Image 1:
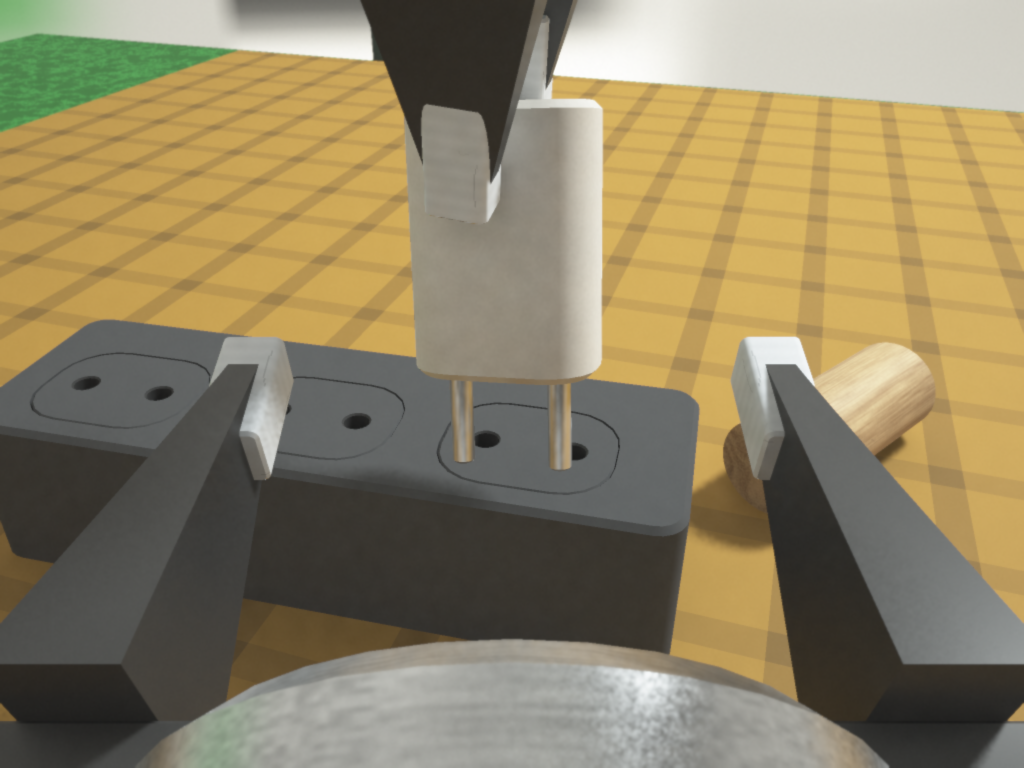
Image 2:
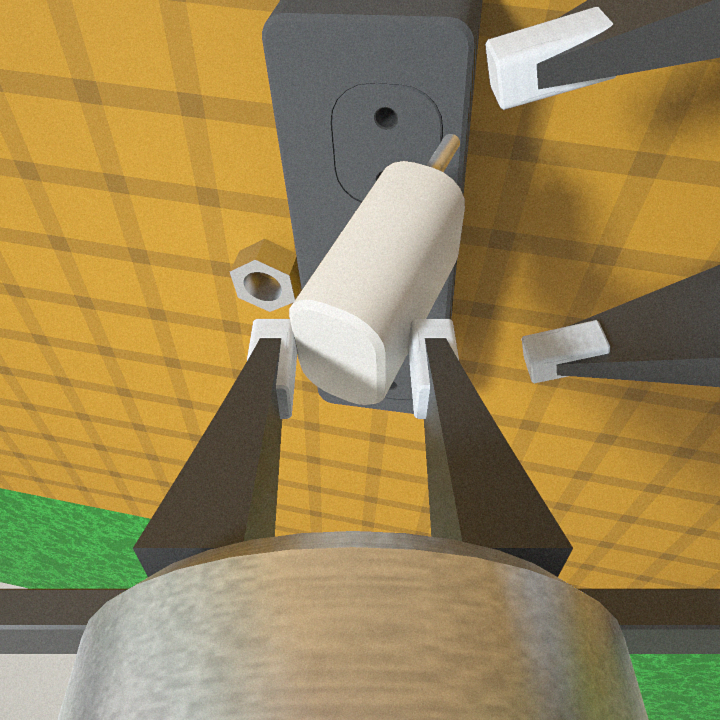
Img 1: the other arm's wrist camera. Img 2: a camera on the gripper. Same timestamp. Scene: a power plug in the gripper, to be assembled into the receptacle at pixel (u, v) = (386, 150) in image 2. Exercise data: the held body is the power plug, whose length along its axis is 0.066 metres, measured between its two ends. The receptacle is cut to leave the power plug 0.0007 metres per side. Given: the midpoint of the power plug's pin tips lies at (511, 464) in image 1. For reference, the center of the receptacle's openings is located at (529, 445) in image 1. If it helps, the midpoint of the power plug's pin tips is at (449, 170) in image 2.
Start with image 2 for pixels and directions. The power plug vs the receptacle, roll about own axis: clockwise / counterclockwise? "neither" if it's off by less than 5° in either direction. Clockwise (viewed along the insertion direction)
neither

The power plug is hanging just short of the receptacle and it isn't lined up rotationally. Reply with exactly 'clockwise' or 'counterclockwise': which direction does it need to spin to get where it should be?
counterclockwise

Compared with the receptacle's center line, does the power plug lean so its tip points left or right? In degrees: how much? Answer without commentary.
right, 14°

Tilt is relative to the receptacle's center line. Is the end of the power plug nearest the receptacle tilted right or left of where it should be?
right

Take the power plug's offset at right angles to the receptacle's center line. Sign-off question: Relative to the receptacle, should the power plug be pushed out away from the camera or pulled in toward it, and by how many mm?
Out away from the camera, 3.3 mm

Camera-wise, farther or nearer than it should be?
Nearer

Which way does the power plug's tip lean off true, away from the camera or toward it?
Toward

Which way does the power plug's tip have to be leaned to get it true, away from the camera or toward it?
Away

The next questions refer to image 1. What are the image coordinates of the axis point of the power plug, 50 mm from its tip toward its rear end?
(505, 197)

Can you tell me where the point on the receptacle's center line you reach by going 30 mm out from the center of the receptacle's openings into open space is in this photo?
(531, 319)

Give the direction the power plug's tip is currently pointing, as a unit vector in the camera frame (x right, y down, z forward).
[0.02, 0.96, 0.26]

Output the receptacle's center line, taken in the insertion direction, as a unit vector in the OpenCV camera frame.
[-0.01, 0.85, 0.52]

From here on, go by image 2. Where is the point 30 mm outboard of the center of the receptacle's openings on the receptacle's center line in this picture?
(367, 217)

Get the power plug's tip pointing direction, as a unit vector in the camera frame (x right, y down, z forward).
[0.44, -0.75, 0.49]

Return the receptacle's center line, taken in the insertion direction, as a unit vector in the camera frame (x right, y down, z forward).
[0.19, -0.75, 0.63]

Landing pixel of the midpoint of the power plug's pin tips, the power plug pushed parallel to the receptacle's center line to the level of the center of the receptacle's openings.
(452, 153)

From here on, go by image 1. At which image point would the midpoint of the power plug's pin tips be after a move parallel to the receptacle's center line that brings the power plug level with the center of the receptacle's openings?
(510, 497)

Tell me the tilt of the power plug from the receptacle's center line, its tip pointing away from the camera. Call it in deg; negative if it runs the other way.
-16

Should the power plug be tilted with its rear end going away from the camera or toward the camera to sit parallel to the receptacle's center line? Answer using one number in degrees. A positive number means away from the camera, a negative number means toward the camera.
-16

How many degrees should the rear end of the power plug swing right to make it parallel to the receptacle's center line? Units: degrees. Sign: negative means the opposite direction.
2

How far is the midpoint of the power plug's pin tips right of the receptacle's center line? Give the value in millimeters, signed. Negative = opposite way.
-3.5
